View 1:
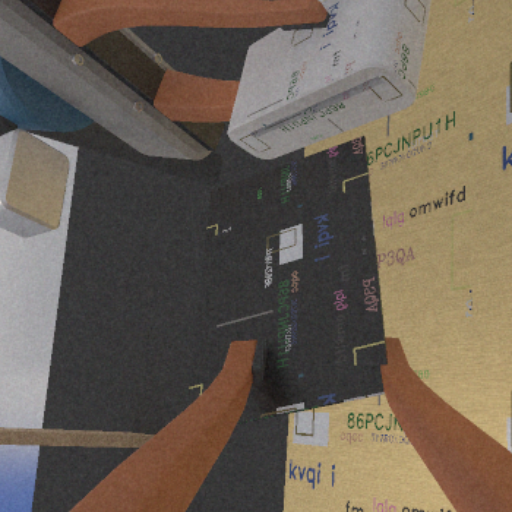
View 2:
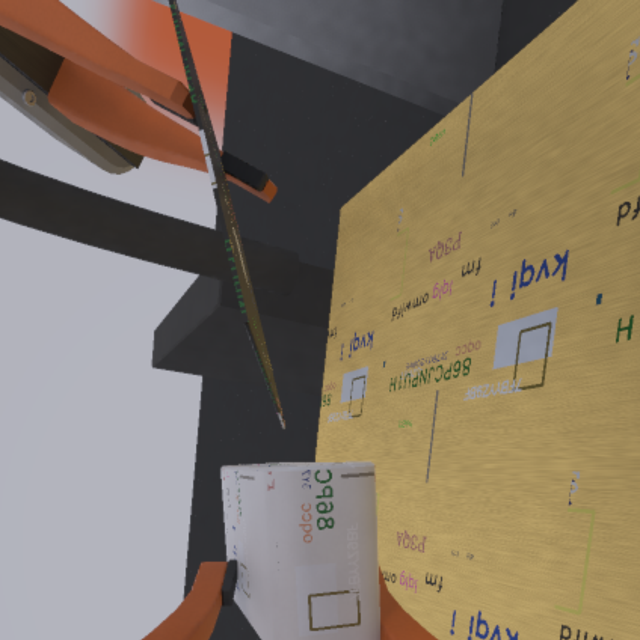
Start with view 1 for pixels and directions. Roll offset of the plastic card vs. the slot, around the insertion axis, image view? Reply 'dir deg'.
cw 18
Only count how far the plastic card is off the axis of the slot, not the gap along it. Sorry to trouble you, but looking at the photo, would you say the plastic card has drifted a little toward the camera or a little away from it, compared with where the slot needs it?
away
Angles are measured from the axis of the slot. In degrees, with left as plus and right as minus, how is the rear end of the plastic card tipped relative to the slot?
-8°
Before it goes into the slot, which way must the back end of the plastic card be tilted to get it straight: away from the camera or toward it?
The back end must be tilted 19° away from the camera.
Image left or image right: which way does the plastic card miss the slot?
Image left
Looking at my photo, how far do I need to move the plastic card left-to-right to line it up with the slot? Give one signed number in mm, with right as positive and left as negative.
+4.3 mm
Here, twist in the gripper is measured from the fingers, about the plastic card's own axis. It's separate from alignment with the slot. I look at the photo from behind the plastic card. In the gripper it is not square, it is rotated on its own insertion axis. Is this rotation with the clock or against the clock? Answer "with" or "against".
against
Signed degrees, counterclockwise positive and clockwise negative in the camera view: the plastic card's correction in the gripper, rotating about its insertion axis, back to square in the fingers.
-23°
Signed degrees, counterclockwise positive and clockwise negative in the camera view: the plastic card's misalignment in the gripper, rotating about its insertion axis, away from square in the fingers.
23°
